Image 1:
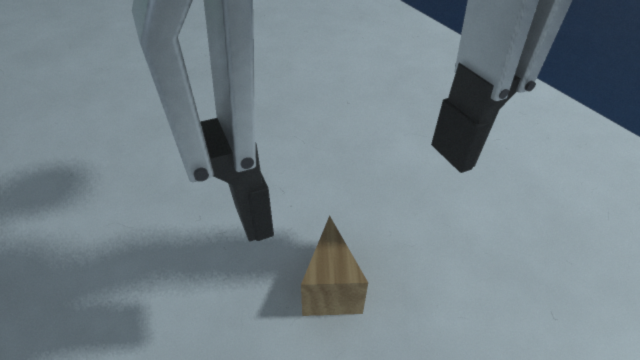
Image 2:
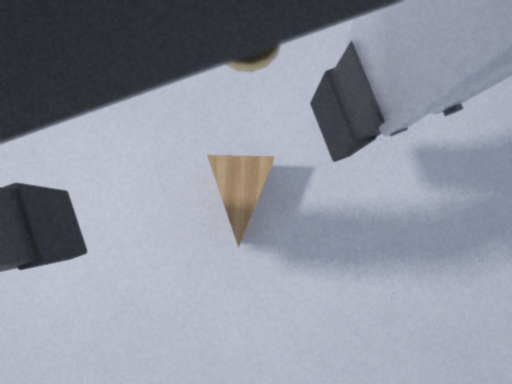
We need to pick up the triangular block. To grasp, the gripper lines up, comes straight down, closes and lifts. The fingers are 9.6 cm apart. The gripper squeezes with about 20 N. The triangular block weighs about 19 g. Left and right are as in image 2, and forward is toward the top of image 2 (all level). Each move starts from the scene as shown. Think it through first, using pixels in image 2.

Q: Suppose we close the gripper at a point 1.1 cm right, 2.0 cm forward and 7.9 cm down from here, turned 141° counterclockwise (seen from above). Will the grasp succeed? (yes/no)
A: Open fingertips: (163, 133) and (314, 184)
Their height above the table: 1.2 cm
Way in: clear.
The fingers overlap it by 2.2 cm from their tips.
Width at the pads: 3.3 cm
Once gripped, the pads press on it head-on.
Weight: about 19 g
Center of mass: (241, 188), 1.4 cm horizontally from the middle of where it's gripped
The pads can hold that.
Answer: yes

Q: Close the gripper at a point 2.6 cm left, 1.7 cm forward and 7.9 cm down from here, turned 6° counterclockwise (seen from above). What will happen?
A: Open fingertips: (104, 199) and (248, 128)
Their height above the table: 1.2 cm
Way in: clear.
The fingers overlap it by 2.3 cm from their tips.
They only catch its edge, so the first finger pushes it aside.
Answer: A finger catches its edge, and pushes it aside.

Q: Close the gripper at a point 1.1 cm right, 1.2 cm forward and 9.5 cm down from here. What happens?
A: Open fingertips: (170, 201) and (310, 149)
Their height above the table: -0.4 cm
Way in: a finger hits the table at (164, 222).
Answer: A finger hits the table on the way in.

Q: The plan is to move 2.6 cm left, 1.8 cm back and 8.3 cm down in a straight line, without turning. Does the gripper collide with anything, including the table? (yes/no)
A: Path of the gripper's tip: (201, 176) to (178, 223)
Height above the table: 9.1 cm to 0.8 cm
After 6.1 cm, a finger hits the triangular block at (273, 157).
Answer: yes
